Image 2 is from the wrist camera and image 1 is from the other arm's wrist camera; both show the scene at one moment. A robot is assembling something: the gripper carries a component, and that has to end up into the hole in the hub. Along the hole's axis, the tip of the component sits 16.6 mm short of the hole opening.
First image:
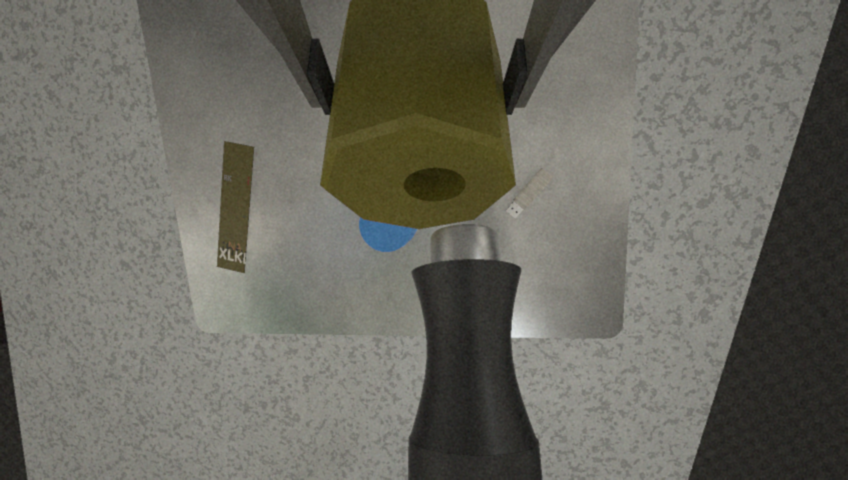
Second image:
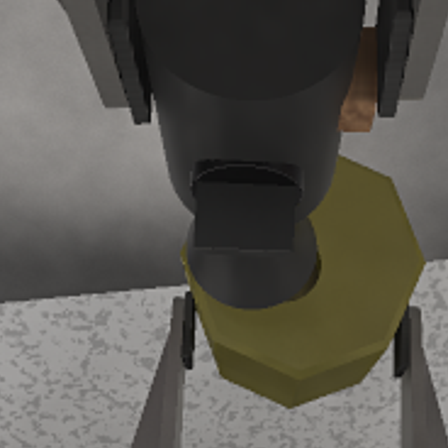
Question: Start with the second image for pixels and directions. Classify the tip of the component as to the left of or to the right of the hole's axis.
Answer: left

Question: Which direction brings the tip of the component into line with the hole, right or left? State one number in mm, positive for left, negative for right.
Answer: -6.2

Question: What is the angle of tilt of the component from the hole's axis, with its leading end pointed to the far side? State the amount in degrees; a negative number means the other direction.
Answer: -5

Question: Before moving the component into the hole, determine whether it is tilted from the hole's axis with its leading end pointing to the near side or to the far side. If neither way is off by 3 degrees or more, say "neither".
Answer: near side

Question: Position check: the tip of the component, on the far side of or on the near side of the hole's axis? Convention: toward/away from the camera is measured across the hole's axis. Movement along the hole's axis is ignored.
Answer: near side
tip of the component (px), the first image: [464, 235]
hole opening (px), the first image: [434, 186]
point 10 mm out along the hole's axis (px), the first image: [435, 220]
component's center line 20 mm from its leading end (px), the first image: [467, 326]
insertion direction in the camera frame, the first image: [0.00, -0.92, 0.40]
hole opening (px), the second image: [282, 264]
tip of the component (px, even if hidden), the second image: [251, 265]
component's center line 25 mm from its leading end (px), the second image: [251, 205]
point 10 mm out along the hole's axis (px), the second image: [284, 249]
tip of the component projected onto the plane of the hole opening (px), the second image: [251, 289]
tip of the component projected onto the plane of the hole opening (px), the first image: [460, 173]
